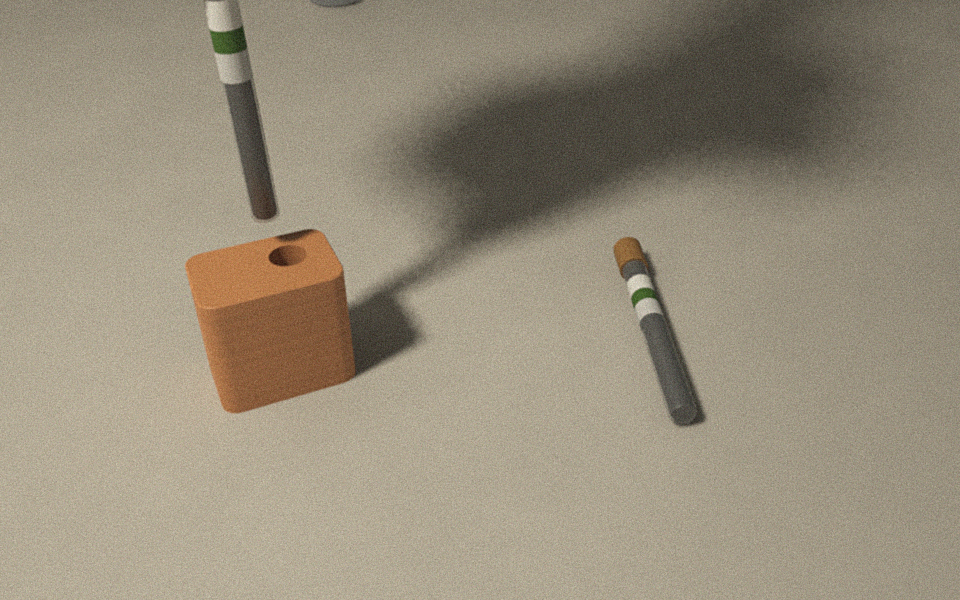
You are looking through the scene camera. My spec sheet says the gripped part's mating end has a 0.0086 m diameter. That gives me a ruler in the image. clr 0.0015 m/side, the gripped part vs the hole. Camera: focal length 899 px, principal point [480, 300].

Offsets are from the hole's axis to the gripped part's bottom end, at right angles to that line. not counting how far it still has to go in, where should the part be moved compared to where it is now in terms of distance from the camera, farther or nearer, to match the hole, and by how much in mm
nearer, 8.2 mm
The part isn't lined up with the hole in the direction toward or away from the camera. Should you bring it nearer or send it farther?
Nearer
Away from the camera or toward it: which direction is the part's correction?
Toward the camera.
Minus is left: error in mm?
-4.5 mm
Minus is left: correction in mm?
4.5 mm
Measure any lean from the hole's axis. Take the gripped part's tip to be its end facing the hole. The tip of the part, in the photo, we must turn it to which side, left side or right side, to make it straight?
left
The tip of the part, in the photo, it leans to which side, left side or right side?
right
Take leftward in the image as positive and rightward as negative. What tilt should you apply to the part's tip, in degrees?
2°
